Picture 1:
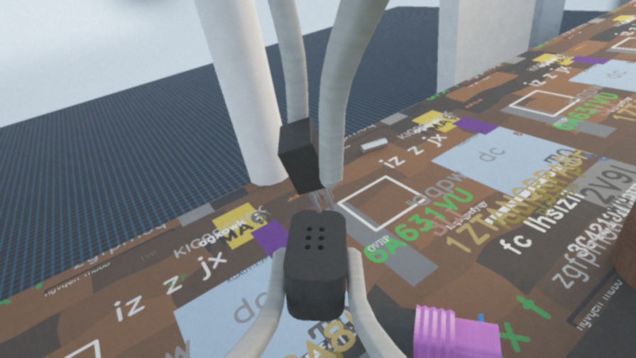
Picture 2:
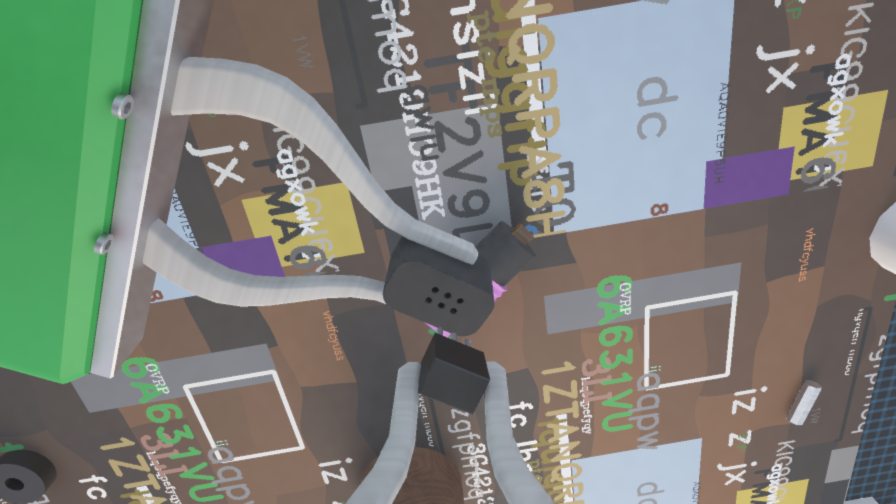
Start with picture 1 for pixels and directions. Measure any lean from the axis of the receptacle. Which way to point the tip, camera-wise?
Toward the camera.
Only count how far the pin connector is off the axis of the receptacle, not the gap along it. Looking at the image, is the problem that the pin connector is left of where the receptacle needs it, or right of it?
It's right of it.
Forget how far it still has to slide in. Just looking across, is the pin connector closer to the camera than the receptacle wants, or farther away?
farther away
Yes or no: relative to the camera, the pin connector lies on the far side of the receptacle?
Yes
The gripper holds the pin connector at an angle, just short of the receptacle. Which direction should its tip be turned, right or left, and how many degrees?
Left, 19 degrees
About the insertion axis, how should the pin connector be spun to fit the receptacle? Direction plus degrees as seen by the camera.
CW 4°
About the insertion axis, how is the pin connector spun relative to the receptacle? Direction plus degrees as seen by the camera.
CCW 4°
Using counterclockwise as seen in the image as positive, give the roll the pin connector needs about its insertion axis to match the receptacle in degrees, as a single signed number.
-4
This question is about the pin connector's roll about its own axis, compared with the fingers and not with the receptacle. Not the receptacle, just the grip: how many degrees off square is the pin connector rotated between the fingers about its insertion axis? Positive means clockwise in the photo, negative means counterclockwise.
25°
